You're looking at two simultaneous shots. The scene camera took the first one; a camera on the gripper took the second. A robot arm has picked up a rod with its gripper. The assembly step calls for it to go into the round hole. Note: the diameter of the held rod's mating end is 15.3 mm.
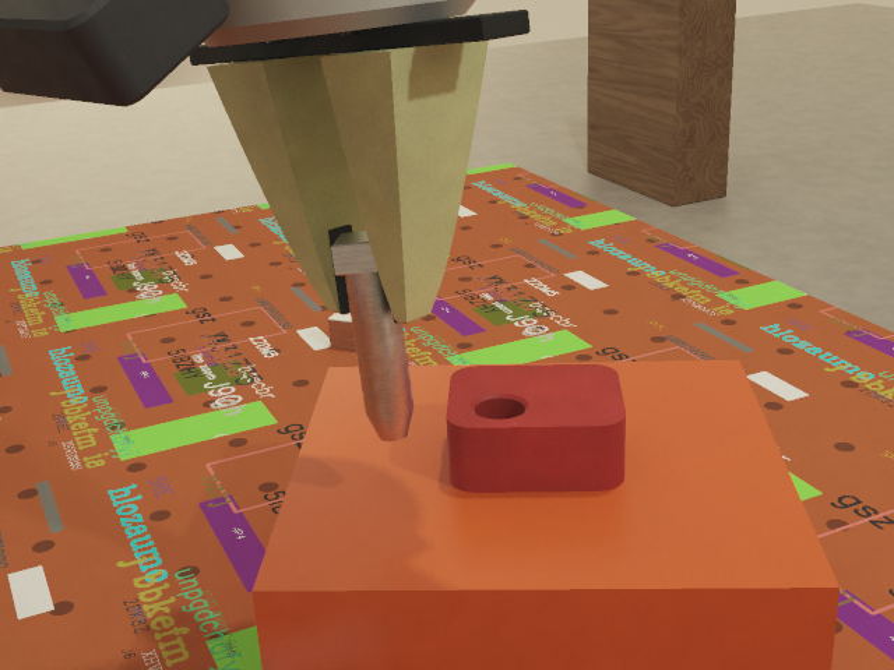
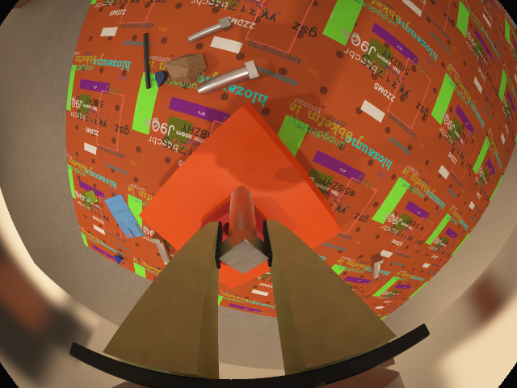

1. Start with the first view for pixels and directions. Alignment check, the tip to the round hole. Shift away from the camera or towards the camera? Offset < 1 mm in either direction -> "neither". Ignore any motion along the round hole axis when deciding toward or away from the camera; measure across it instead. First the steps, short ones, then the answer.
The first view: tip at (393, 436), round hole at (499, 406)
The second view: tip at (241, 191), round hole at (232, 230)
Let g be the gap along the axis, d the offset away from the first view's camera, and s the offset to the right in the first view
s ≈ -34.7 mm
In the first view it looks -8.6 mm out along the axis: 0.9 g + 0.44 d + 0.02 s = -8.6
In the second view it looks -0.5 mm across the axis (right is positive): 0.86 d - 0.51 s = -0.5
Solving: g = 1.6 mm, d = -21.2 mm
Answer: away
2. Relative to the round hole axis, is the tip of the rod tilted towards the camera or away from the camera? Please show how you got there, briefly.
If it were straight, the rod would be seen about 62° from end-on
It's seen about 69° from end-on
Its tail end leans 69 - 62 = 7° away from the camera, so its tip points towards the camera
Answer: towards
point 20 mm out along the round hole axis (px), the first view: (498, 350)
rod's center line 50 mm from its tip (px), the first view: (371, 282)
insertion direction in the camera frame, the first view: [0.04, 0.92, 0.39]
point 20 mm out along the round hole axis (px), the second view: (228, 246)
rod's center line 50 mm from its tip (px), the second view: (243, 238)
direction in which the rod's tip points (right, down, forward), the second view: [-0.09, -0.50, 0.86]
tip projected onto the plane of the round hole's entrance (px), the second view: (241, 190)
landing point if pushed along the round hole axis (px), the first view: (393, 440)
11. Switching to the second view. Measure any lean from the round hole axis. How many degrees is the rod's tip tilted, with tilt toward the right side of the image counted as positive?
-8°
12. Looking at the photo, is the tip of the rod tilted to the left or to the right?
To the left.
